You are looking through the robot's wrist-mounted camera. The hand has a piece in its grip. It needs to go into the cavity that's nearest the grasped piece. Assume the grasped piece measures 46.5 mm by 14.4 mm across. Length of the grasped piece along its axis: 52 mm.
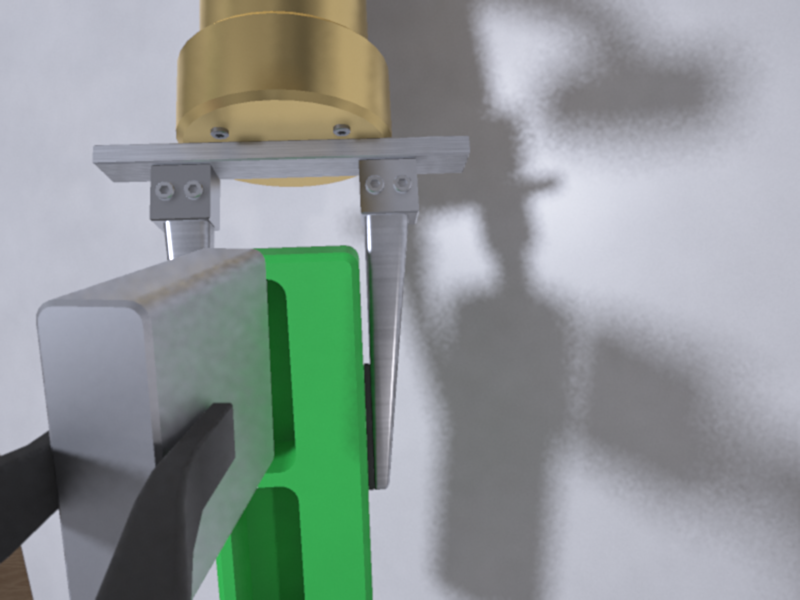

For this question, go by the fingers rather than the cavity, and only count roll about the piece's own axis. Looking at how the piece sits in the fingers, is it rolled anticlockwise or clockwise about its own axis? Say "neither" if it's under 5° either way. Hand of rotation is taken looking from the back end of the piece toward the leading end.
neither

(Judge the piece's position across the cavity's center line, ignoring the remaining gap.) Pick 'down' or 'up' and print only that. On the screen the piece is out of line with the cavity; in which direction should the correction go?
down

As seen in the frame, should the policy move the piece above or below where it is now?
Below

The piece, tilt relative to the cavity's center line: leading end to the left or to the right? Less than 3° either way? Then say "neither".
right

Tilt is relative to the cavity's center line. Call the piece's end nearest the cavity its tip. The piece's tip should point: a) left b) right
a

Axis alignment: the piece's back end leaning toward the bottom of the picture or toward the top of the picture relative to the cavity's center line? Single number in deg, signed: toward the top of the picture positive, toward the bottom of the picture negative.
-2

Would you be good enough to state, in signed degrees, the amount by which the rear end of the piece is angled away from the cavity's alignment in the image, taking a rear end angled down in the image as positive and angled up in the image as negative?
+2°
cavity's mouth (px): [254, 379]
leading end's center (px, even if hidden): [236, 360]
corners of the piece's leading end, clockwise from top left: [198, 251], [262, 251], [271, 462], [212, 460]
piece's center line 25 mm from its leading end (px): [188, 404]
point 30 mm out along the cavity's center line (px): [230, 423]
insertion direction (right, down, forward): [-0.06, -0.17, 0.98]
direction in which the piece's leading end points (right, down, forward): [0.06, -0.20, 0.98]
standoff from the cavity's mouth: 26 mm
